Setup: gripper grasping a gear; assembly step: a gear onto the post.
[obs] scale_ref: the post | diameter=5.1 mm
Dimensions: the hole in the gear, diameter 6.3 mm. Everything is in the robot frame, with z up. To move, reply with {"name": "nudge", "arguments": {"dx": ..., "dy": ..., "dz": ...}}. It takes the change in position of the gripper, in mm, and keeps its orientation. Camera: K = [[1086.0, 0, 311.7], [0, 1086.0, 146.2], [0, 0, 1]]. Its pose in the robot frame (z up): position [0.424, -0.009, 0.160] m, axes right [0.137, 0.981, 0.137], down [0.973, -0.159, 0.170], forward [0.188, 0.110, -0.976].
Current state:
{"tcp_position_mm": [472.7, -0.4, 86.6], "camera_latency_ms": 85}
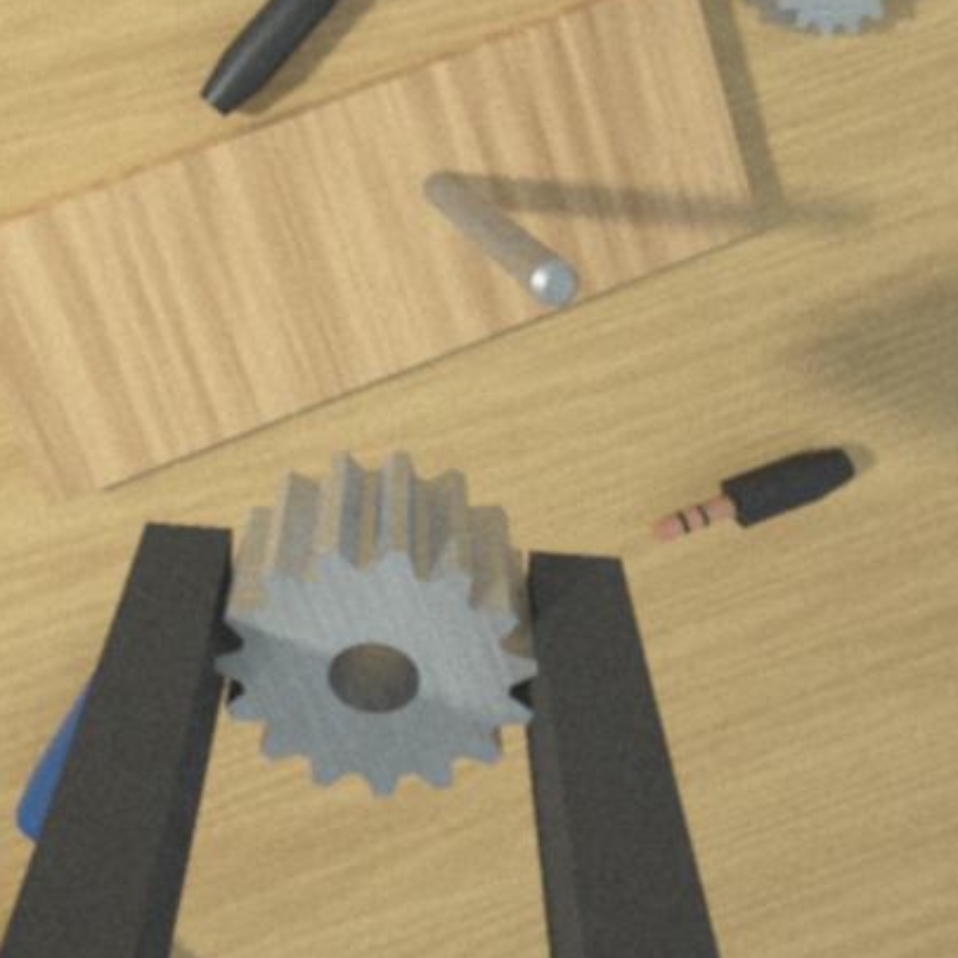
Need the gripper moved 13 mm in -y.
{"name": "nudge", "arguments": {"dx": 0.0, "dy": -13.0, "dz": 0.0}}

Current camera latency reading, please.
85 ms
